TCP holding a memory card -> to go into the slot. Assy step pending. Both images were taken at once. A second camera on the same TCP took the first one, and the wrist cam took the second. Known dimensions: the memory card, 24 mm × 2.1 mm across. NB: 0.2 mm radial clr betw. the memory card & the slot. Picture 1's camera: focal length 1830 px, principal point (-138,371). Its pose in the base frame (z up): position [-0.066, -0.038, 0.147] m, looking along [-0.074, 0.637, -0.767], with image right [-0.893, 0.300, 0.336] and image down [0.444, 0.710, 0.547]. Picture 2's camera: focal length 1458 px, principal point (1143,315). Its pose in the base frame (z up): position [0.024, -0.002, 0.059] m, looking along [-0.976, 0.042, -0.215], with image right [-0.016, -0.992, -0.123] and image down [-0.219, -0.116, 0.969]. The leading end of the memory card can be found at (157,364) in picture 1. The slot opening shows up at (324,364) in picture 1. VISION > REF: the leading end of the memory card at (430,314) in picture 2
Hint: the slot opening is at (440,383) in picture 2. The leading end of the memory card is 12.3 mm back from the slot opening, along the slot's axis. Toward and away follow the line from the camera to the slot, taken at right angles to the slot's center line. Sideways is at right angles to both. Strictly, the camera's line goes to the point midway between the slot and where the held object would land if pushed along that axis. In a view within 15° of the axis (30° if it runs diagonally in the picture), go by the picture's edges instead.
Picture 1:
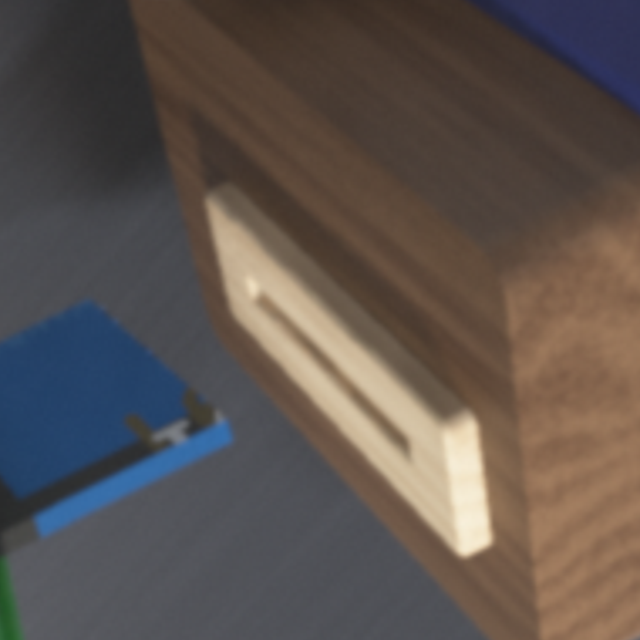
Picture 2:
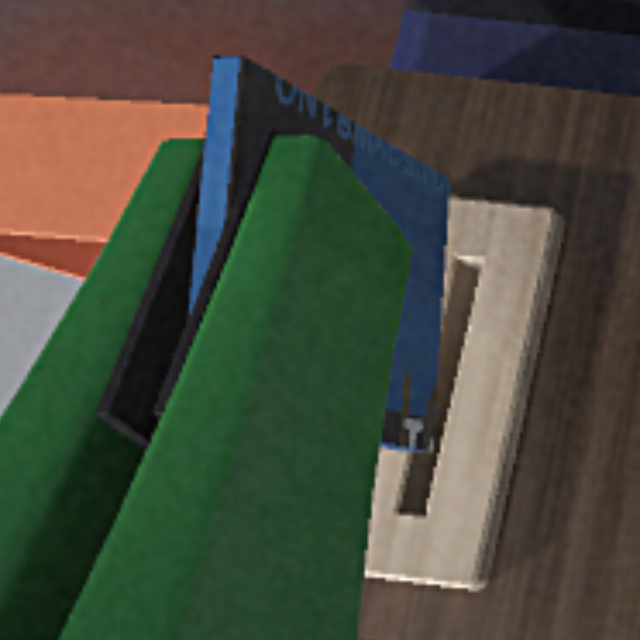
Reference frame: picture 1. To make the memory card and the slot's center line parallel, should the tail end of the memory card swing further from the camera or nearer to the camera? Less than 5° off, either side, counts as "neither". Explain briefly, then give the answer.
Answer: If it were straight, the memory card would be seen about 77° from end-on
It's seen about 74° from end-on
Its tail end leans 77 - 74 = 3° nearer to the camera, so its leading end points further from the camera
So: neither
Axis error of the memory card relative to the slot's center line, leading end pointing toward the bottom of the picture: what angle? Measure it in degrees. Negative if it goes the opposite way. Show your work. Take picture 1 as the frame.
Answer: Leading end at (157,364)
10 mm back along its center line: (51,417)
If it were straight, that would be at (50,418)
The difference has a component of 0.7 px toward the top of the picture
At about 12.26 px/mm, that's 0.7 / 12.26 = 0.1 mm
Its tail end leans asin(0.1 / 10) = 1° that way, so its leading end points toward the bottom of the picture
So: +1
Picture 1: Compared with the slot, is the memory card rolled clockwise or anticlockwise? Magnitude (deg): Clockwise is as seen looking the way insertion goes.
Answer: Anticlockwise, 8°
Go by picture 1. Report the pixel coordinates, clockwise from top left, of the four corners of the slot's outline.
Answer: (248,277), (406,439), (410,461), (253,299)
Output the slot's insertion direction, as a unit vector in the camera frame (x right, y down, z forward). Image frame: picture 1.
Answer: [0.89, -0.44, 0.07]
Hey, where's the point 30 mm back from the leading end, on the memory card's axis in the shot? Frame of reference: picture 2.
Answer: (228,236)
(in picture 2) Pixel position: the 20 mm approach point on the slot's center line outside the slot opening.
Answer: (321,341)
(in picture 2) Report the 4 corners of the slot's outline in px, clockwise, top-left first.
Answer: (456,258), (481,261), (423,514), (397,510)
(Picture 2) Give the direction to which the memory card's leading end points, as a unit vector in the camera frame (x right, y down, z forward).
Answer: [-0.03, 0.17, 0.98]
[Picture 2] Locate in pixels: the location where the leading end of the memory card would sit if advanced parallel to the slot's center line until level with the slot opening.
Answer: (494,342)
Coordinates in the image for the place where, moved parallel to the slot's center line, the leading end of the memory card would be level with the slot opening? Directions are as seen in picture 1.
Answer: (288,298)
